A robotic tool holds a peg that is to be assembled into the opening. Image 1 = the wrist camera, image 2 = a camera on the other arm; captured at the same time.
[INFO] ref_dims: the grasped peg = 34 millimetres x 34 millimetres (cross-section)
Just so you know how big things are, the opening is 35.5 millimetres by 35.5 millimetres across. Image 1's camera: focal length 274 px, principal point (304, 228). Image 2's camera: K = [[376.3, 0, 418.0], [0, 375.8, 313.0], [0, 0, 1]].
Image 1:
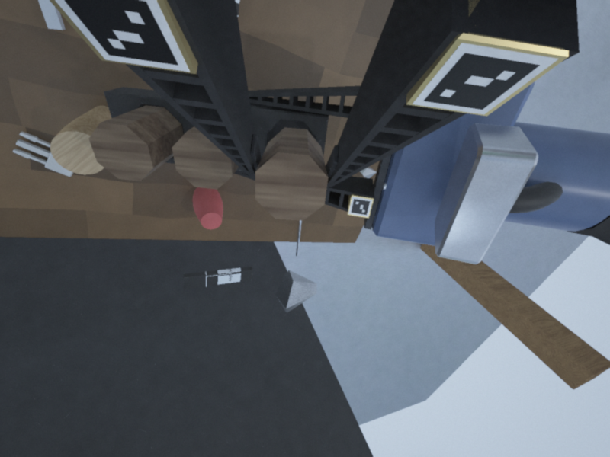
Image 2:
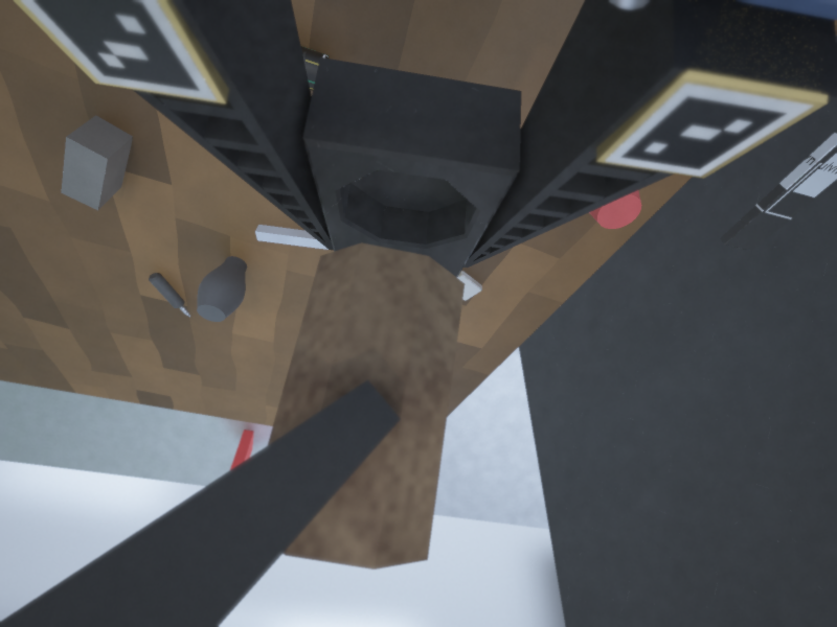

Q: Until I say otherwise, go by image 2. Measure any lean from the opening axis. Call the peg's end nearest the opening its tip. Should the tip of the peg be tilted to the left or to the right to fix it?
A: The tip should be tilted to the left.
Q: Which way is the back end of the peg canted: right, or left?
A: It's canted left.
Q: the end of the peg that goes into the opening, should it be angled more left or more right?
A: left
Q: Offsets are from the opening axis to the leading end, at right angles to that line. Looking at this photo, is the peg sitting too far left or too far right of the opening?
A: It's sitting too far left.
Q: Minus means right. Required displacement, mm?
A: -1.7 mm
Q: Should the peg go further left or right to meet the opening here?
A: right
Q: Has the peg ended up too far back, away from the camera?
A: No
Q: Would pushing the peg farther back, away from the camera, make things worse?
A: No
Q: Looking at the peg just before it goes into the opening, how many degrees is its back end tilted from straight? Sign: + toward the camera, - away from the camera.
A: +3°
